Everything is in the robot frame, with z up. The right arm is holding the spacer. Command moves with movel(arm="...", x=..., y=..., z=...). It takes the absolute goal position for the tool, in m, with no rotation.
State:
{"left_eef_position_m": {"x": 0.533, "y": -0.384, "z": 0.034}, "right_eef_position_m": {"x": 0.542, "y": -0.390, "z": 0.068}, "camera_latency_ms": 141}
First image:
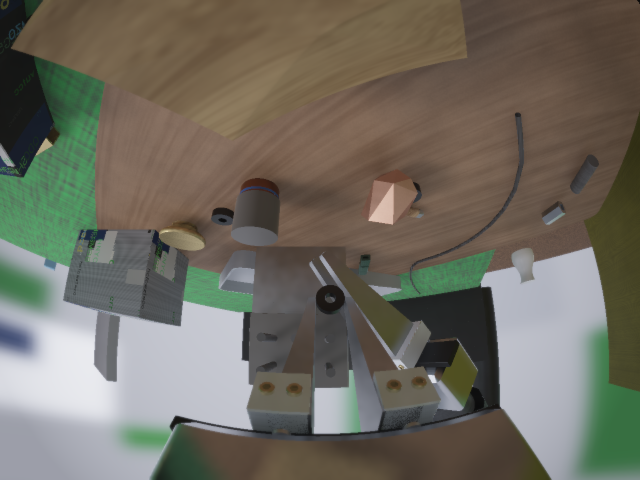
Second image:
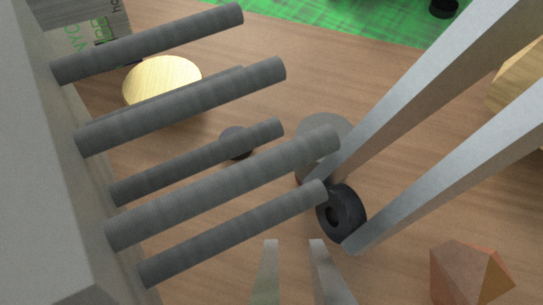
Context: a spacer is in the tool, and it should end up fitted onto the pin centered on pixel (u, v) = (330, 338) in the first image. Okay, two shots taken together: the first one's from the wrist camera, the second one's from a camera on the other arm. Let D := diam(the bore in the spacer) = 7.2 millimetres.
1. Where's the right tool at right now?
{"x": 0.542, "y": -0.390, "z": 0.068}
